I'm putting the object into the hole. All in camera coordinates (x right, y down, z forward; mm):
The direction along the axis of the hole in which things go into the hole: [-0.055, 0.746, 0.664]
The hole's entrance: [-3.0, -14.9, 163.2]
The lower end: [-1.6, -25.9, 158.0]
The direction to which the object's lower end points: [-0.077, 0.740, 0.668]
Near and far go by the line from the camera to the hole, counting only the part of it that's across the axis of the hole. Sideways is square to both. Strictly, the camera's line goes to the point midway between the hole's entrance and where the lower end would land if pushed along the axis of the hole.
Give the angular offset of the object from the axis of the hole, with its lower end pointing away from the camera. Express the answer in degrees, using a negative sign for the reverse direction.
0
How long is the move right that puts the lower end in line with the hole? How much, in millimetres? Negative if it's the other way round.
-0.7
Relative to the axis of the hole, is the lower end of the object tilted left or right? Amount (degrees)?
1° left
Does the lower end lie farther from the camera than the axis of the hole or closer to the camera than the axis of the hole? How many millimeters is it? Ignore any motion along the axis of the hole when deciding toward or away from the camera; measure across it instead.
3.4 mm farther
